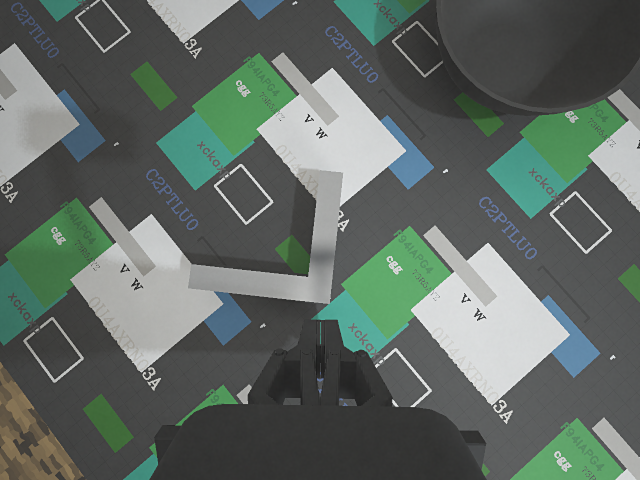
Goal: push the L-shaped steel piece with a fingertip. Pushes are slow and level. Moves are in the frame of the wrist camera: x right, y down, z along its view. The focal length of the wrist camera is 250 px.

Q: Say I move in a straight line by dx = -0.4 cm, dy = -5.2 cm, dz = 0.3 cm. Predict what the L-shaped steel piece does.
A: It slides, and turns counterclockwise by about 25° (seen from above).
